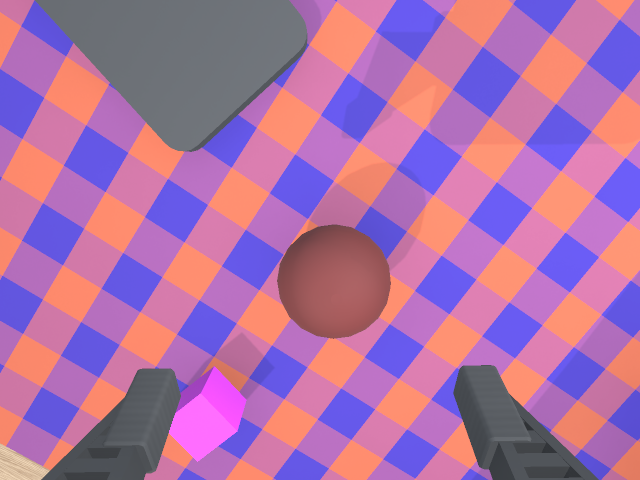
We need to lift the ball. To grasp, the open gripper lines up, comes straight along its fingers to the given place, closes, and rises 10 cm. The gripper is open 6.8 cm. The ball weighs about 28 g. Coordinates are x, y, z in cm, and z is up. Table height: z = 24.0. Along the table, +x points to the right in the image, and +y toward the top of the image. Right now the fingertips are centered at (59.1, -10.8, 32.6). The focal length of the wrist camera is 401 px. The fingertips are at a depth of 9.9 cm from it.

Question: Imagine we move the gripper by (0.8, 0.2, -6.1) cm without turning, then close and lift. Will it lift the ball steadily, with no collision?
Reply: Yes
